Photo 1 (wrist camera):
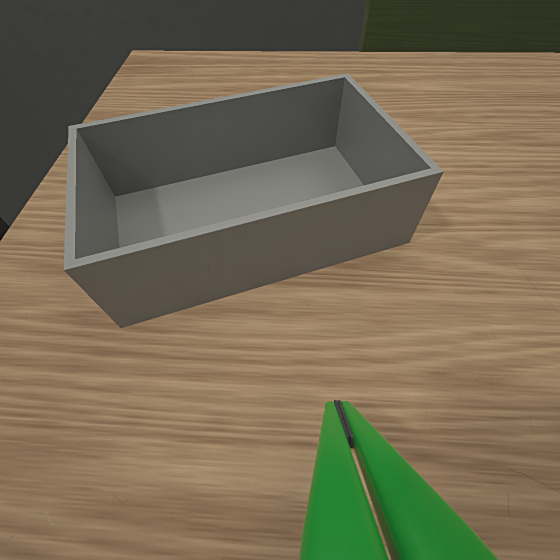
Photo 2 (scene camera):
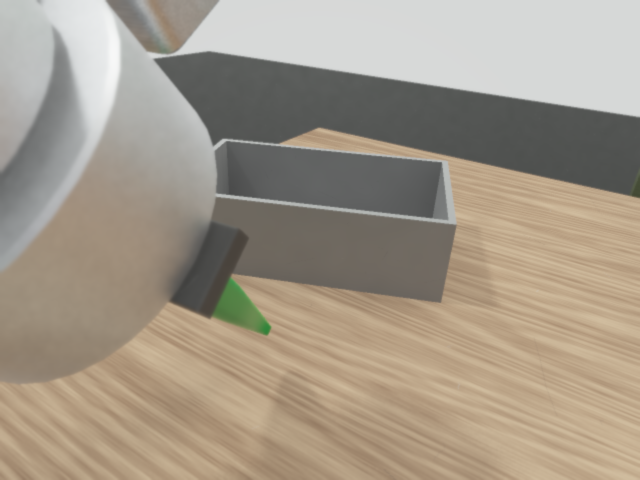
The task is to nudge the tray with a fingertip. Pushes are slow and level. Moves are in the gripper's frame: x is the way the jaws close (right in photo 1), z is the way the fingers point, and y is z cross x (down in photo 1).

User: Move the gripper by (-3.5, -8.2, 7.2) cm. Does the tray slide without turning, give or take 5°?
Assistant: Yes

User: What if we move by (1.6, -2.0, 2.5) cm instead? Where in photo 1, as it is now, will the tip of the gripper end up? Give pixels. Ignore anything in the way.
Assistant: (363, 331)

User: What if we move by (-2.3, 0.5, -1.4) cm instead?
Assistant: (273, 443)
